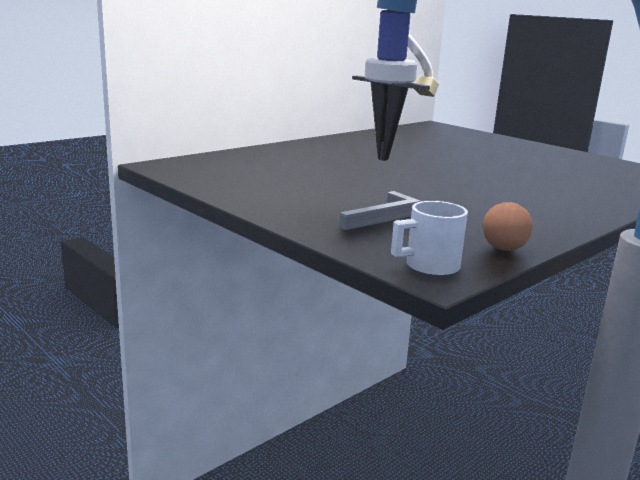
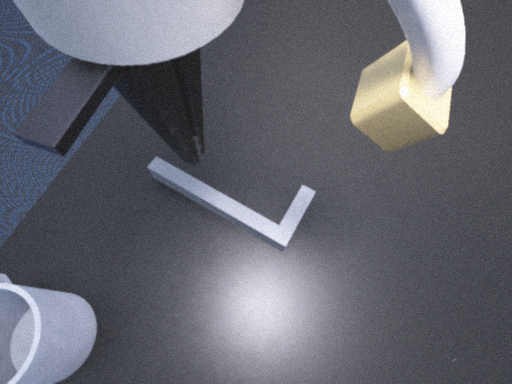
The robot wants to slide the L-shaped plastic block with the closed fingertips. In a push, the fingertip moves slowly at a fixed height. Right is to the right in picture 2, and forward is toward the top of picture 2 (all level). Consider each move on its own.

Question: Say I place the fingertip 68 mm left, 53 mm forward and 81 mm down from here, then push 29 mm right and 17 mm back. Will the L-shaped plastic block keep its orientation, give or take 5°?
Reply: Yes.

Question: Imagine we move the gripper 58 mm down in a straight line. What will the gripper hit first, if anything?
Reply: Nothing

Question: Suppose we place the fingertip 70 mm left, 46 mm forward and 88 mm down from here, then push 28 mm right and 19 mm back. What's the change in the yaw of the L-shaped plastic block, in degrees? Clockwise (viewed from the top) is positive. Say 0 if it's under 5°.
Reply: 0

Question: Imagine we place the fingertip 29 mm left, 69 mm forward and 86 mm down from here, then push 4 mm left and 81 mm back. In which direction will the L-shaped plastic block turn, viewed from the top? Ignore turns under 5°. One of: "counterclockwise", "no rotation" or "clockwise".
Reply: counterclockwise

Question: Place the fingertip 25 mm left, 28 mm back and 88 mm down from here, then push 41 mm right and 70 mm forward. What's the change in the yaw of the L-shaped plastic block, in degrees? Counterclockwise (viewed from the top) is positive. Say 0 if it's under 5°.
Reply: -36

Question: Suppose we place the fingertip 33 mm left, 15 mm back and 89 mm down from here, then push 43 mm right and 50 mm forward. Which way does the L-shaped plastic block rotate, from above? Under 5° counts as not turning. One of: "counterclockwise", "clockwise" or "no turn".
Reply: clockwise

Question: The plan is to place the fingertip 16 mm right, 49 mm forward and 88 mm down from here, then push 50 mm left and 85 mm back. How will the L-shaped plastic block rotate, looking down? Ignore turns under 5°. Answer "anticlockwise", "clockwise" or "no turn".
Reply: anticlockwise

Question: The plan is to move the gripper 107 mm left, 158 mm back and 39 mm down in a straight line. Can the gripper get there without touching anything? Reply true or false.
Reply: false

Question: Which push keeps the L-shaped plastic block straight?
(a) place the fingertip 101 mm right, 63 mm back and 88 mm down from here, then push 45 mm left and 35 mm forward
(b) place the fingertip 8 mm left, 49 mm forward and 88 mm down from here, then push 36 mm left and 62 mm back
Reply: (a)

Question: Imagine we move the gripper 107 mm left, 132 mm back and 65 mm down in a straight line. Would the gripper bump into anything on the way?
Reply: Yes
